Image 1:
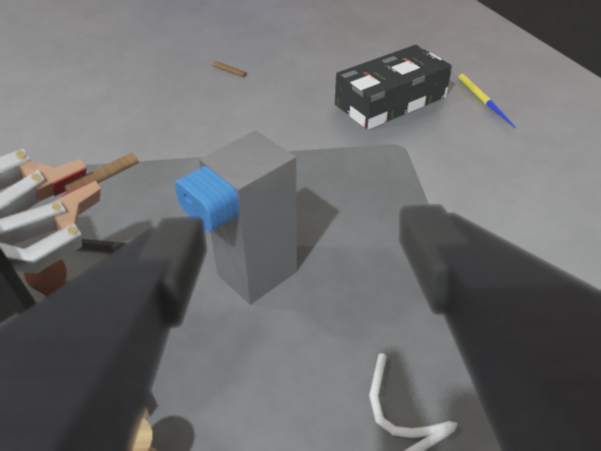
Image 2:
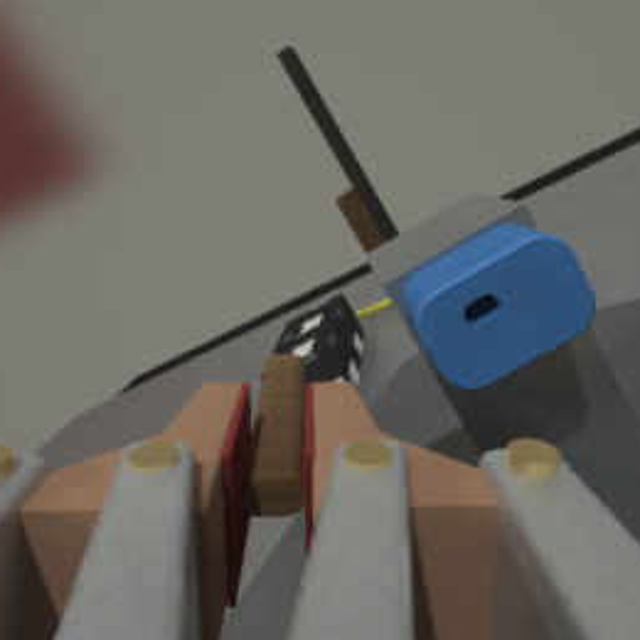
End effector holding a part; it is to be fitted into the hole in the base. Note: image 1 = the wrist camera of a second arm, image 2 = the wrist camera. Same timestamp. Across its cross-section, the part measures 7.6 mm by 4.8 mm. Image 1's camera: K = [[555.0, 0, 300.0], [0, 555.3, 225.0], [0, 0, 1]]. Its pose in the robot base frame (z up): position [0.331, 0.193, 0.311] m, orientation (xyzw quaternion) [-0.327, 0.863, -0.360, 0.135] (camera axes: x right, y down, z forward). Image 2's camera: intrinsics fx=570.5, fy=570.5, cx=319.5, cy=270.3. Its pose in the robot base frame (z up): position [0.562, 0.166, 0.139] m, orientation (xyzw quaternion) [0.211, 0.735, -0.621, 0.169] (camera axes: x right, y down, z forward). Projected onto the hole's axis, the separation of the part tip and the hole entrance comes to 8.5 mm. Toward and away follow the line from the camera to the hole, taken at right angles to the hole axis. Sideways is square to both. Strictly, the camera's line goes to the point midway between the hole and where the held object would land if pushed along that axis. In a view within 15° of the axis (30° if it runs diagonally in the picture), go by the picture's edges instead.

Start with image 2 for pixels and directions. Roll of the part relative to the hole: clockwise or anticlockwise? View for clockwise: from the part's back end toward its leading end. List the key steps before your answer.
Across its leading end, its midline runs from (265, 366) to (304, 366)
Matched to the hole, that would run from (268, 376) to (301, 356)
So it's rolled about 31° clockwise
Answer: Clockwise
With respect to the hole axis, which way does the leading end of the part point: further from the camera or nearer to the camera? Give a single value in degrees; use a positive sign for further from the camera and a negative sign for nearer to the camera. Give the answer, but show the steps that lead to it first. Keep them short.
Leading end at (284, 366)
30 mm back along its center line: (278, 442)
If it were straight, that would be at (274, 444)
The difference has a component of 0.3 px nearer to the camera
At about 6.9 px/mm, that's 0.3 / 6.9 = 0.0 mm
Its back end leans asin(0.0 / 30) = 0° that way
Answer: 0
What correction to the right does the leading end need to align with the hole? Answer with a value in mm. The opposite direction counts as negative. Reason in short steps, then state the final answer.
Leading end at (284, 366), hole at (482, 310)
Gap along the axis ≈ 8.5 mm
Pushed straight in, it lands at (286, 351)
Its miss has a component of 196.0 px to the left
Scale that way ≈ 4.97 px/mm
Offset = 196.0 / 4.97 = 39.4 mm
Answer: +39.4
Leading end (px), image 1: (135, 157)
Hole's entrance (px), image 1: (187, 199)
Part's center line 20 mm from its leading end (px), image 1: (104, 172)
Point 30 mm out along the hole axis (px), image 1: (142, 224)
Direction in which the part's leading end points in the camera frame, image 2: [-0.03, -0.18, 0.98]
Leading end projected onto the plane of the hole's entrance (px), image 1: (147, 151)
